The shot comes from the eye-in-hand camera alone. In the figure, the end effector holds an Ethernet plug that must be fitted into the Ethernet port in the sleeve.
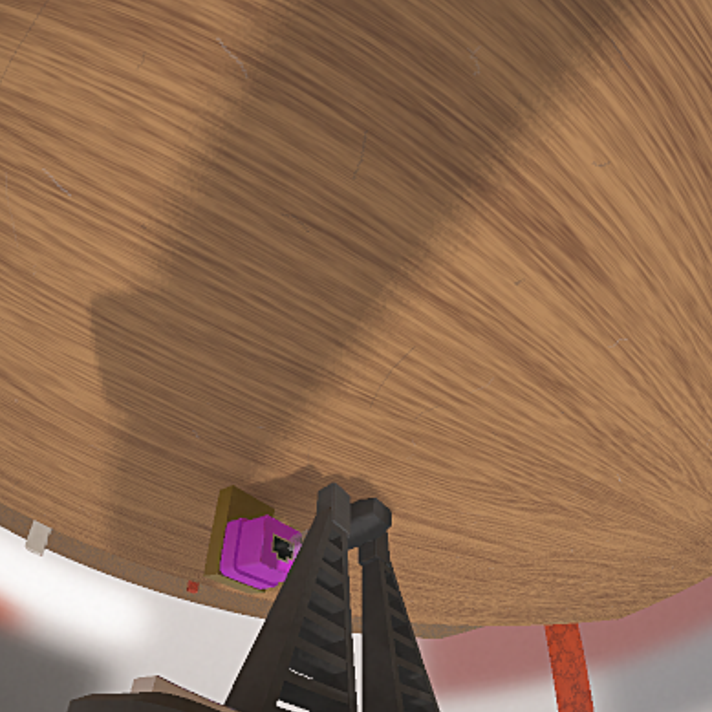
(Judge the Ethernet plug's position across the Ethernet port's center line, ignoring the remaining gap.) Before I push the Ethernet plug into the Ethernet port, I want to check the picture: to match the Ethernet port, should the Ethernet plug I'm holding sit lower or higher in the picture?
higher
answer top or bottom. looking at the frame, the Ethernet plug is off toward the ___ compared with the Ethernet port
bottom
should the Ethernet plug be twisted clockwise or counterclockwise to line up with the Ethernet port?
counterclockwise
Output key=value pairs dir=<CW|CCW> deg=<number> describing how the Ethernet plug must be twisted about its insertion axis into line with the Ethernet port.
dir=CCW deg=13.1
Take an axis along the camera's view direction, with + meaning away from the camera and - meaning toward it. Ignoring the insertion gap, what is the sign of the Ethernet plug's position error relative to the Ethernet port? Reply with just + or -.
-
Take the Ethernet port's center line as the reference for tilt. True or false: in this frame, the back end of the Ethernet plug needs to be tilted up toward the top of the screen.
False
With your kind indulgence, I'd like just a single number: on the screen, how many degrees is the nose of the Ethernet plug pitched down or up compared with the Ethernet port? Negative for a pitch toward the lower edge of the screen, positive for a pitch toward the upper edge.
-7.4°
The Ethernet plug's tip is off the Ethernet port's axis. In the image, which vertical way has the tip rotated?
Down
